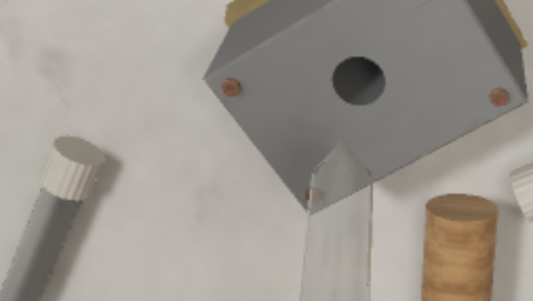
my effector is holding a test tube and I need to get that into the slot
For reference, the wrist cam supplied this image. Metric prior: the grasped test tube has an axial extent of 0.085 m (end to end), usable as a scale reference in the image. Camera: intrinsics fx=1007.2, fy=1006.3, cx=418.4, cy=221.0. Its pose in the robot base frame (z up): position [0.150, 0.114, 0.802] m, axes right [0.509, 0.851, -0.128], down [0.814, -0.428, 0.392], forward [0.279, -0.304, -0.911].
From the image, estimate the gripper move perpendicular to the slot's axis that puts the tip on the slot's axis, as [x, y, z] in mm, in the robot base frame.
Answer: [2.4, -2.3, -0.4]
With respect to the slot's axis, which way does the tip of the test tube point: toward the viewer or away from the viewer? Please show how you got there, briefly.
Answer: If it were straight, the test tube would be seen about 28° from end-on
It's seen about 39° from end-on
Its back end leans 39 - 28 = 11° away from the viewer, so its tip points toward the viewer
Final answer: toward
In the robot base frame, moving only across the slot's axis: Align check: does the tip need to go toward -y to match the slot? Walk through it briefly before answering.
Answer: Move to the right ≈ 0.1 mm, along [0.69, 0.72, -0.12]
Move away from the viewer ≈ 3.4 mm, along [0.70, -0.70, -0.13]
y: 0.1 × 0.72 + 3.4 × -0.7 = -2.3 mm
Final answer: yes
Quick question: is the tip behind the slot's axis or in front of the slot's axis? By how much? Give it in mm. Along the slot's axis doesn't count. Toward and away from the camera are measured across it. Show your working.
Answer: Tip at (344,147), slot at (358,81)
Gap along the axis ≈ 42.3 mm
Pushed straight in, it lands at (360,69)
Its miss has a component of 12.1 px toward the viewer
Scale that way ≈ 3.59 px/mm
Offset = 12.1 / 3.59 = 3.4 mm
Final answer: 3.4 mm in front
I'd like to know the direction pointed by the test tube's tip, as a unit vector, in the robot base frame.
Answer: [-0.36, 0.06, -0.93]
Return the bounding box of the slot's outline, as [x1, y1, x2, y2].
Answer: [332, 56, 385, 105]
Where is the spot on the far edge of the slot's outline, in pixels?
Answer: (353,104)
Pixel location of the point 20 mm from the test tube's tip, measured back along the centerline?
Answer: (340,208)
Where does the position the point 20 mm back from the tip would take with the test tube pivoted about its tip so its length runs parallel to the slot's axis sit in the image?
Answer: (334,193)
